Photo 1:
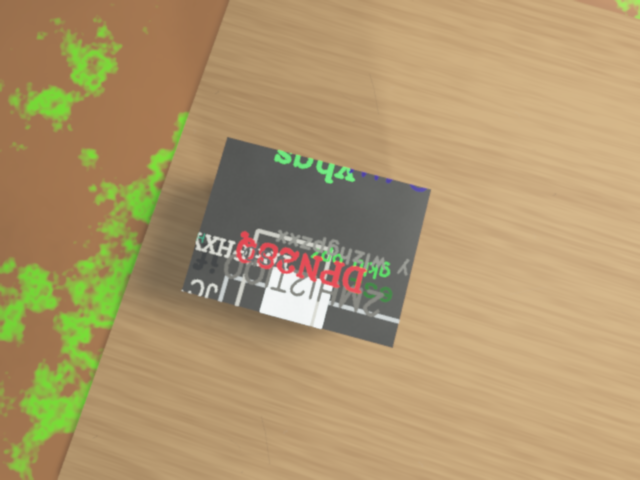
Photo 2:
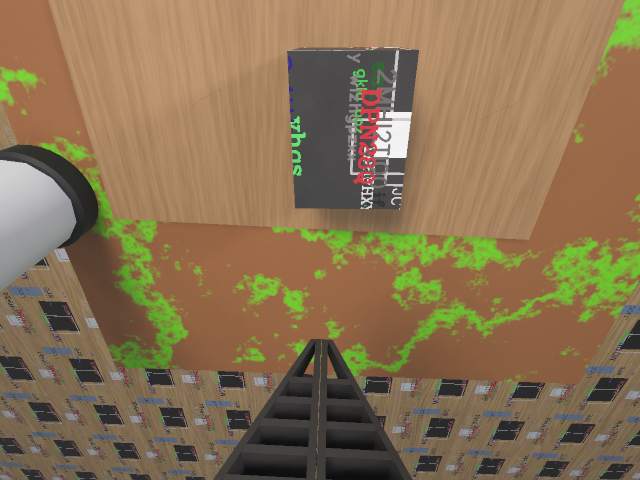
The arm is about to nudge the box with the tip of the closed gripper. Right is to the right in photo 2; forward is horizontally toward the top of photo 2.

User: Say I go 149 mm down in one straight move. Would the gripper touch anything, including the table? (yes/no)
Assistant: yes
